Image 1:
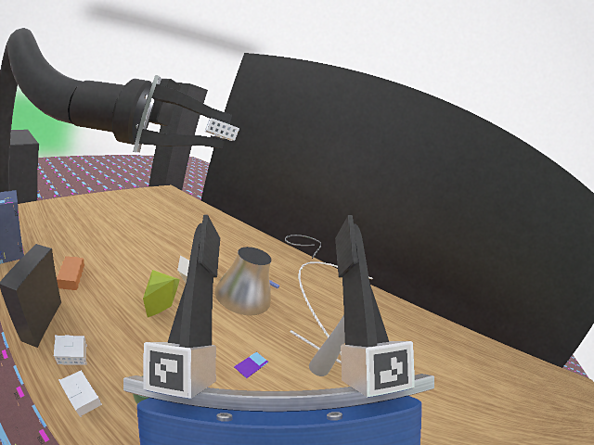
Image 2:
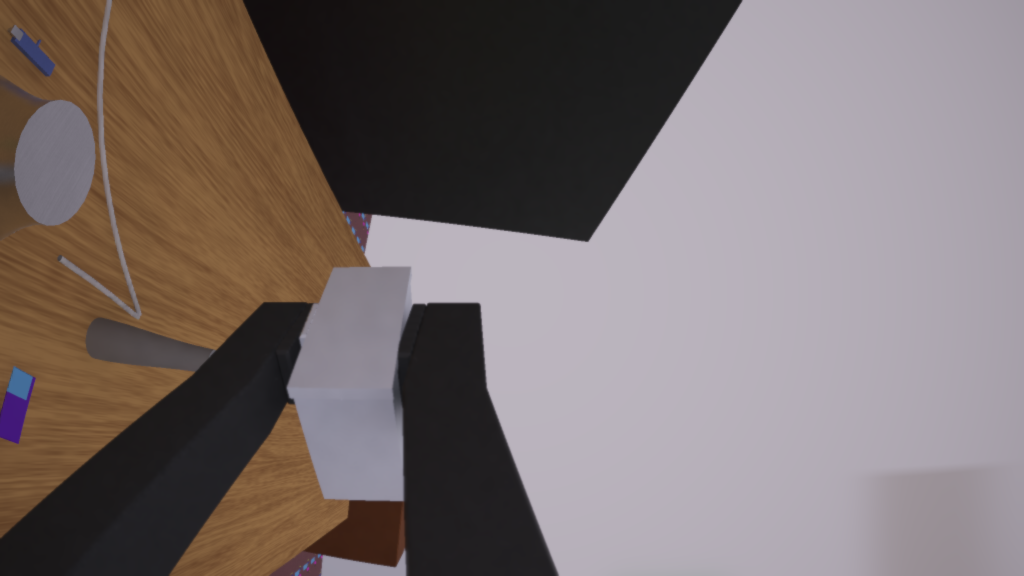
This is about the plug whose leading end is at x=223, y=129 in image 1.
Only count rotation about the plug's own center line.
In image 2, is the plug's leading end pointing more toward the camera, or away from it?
Away
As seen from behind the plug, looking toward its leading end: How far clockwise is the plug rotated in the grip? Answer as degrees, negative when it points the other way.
-4
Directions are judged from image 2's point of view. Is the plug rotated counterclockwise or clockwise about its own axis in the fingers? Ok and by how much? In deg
Counterclockwise, 4 deg
